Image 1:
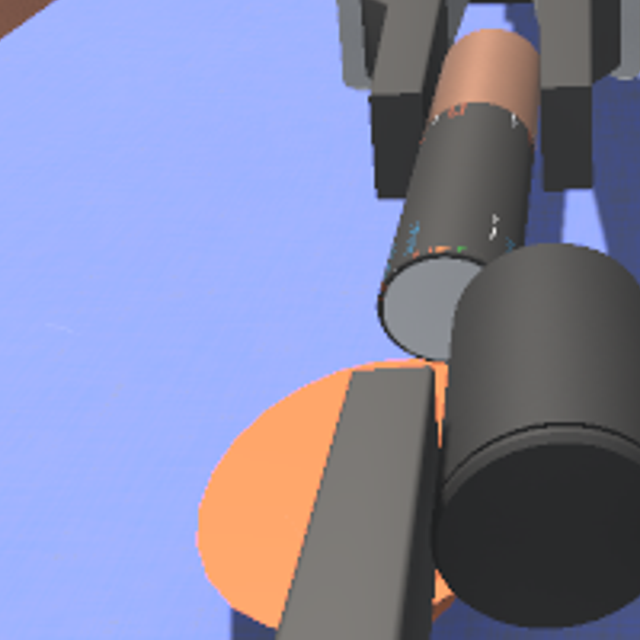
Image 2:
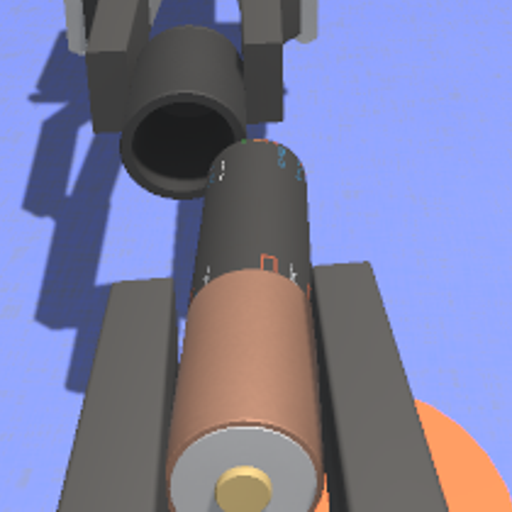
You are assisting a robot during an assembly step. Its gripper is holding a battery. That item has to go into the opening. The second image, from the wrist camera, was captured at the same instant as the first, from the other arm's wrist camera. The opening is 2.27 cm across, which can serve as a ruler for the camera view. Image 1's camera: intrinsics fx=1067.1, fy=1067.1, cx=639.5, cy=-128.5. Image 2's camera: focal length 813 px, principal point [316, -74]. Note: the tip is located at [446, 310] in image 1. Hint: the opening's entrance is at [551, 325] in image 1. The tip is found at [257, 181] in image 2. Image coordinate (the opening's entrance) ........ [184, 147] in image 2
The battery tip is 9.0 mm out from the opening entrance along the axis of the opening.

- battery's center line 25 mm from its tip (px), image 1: [467, 205]
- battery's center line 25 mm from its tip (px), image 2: [253, 258]
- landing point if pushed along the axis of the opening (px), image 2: [255, 157]
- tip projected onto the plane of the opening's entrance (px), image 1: [442, 353]
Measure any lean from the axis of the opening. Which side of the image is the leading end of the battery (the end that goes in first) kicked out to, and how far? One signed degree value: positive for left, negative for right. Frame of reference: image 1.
3.5°
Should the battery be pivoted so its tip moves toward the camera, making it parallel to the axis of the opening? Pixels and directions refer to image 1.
yes
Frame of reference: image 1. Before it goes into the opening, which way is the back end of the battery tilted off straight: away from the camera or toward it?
The back end is tilted 3.3° toward the camera.
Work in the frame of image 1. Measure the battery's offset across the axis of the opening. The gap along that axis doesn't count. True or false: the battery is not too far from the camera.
False
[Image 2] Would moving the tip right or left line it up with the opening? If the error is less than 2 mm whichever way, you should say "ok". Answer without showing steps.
left
